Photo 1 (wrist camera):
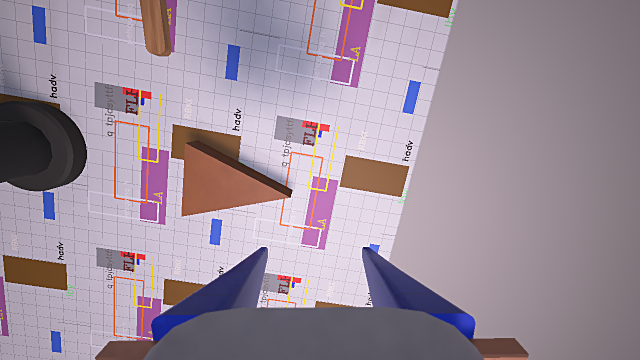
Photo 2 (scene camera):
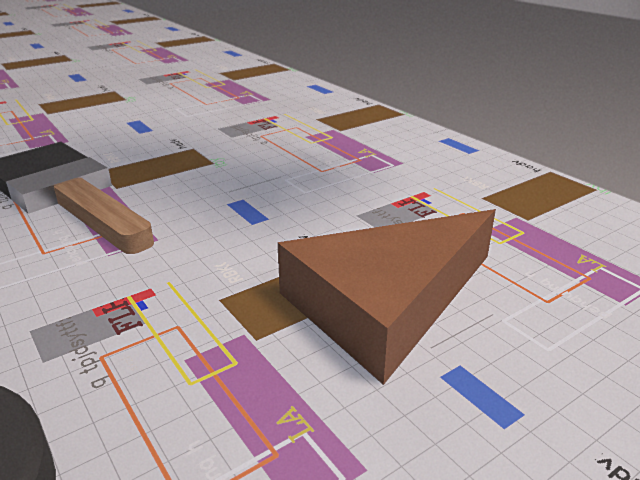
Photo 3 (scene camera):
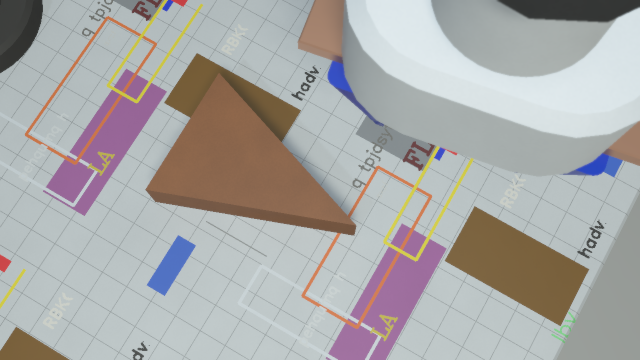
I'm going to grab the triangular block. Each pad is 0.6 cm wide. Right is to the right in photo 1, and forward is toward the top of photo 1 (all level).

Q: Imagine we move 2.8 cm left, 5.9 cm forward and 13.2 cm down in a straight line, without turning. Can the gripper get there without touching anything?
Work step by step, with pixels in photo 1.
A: Path of the gripper's tip: (315, 252) to (285, 124)
Height above the table: 16.6 cm to 3.4 cm
Nothing is in the way.
Answer: Yes.
